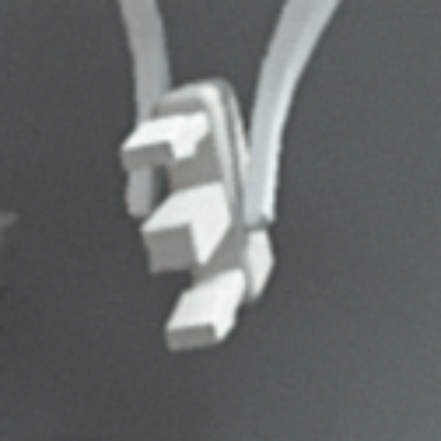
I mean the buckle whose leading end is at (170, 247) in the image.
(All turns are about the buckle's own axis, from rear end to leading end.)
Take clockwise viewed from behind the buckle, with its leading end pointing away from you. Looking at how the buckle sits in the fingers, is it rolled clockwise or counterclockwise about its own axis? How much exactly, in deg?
clockwise, 15°
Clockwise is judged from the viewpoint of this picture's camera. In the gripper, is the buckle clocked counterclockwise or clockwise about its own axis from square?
counterclockwise
